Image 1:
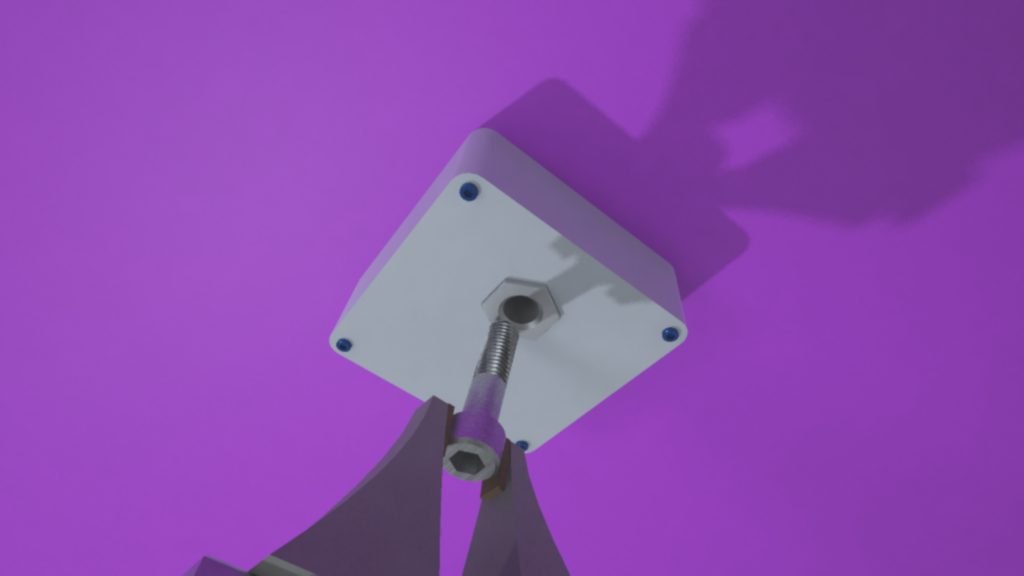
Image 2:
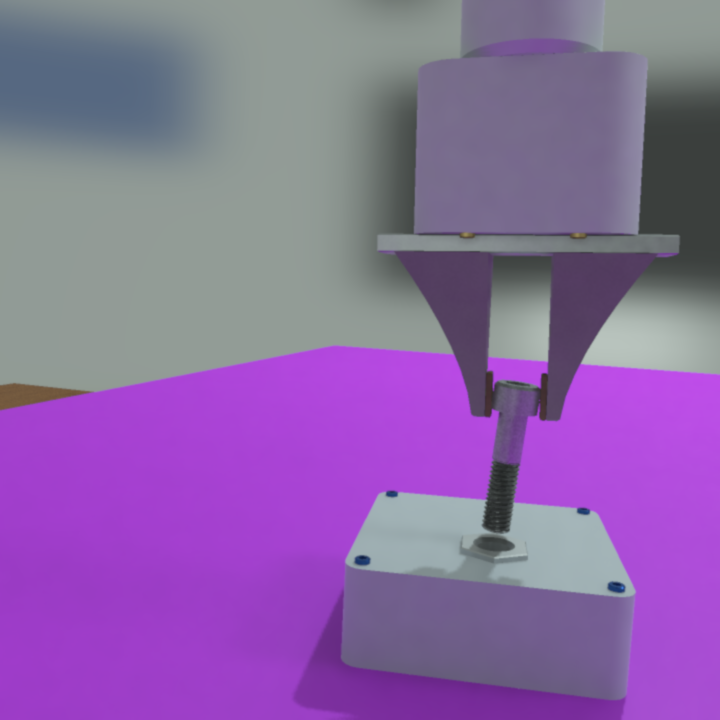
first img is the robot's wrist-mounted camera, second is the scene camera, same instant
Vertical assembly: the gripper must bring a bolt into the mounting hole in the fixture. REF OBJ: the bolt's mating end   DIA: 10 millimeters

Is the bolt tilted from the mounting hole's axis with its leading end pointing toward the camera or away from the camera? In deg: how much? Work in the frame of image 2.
0 deg
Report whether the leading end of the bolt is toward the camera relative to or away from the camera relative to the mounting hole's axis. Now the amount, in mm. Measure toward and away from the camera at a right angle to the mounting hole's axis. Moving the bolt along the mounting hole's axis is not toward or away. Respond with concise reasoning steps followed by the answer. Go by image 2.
Image 2: leading end at (495, 528), mounting hole at (493, 544)
Image 1: leading end at (503, 332), mounting hole at (520, 312)
Let g be the gap along the axis, d the offset away from image 2's camera, and s the offset to the right in image 2
s ≈ 0.2 mm
In image 2 it looks 5.1 mm out along the axis: 0.94 g + 0.33 d = 5.1
In image 1 it looks -4.4 mm across the axis (right is positive): -0.55 d - 0.83 s = -4.4
Solving: g = 2.7 mm, d = 7.7 mm
=> Away, 7.7 mm
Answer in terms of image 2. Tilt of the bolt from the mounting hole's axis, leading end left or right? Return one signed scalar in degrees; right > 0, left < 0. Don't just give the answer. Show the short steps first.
Leading end at (495, 528)
50 mm back along its center line: (517, 385)
If it were straight, that would be at (505, 384)
The difference has a component of 12.9 px right
At about 3.05 px/mm, that's 12.9 / 3.05 = 4.2 mm
Its back end leans asin(4.2 / 50) = 5° that way, so its leading end points left
=> -5
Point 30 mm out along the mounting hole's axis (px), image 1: (510, 384)
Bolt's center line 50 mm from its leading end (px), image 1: (467, 460)
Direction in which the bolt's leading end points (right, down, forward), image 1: [0.16, -0.55, 0.82]
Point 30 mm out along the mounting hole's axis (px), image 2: (499, 455)
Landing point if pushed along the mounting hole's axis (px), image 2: (495, 536)
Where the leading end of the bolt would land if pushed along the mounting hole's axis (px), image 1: (504, 326)
